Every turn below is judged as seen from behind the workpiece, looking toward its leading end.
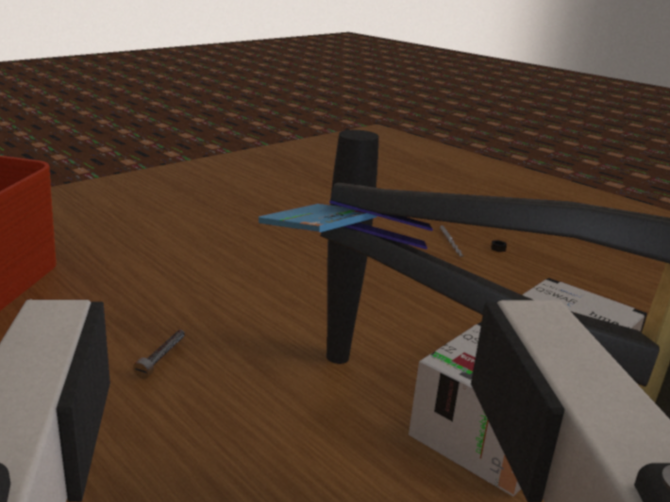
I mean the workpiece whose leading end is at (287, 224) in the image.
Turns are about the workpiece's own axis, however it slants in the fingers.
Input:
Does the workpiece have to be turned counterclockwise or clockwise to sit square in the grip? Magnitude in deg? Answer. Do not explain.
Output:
10 degrees counterclockwise
